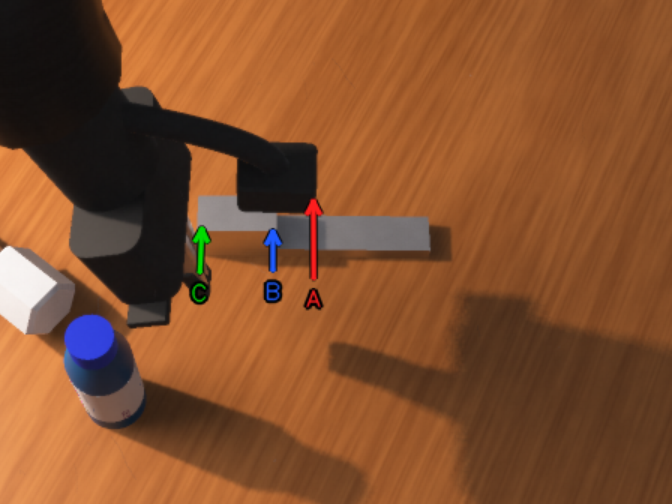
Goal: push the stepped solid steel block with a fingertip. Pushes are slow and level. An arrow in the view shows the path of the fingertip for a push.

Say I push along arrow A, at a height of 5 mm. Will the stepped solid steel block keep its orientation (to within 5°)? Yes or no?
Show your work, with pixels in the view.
The push goes from (313, 277) to (313, 201).
In the view, it goes mostly up.
The center of mass is at (281, 230). Projected to the push's height, it's at (281, 236).
The push's line passes right of the center of mass.
Pushing up, right of the center of mass, turns it counterclockwise.
Answer: No
